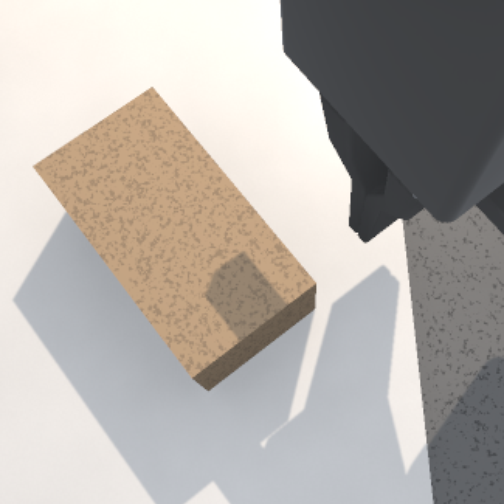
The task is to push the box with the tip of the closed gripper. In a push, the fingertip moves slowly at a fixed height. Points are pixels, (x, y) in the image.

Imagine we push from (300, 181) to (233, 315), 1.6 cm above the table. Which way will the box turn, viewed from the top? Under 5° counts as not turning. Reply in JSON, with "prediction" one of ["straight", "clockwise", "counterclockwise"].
{"prediction": "clockwise"}
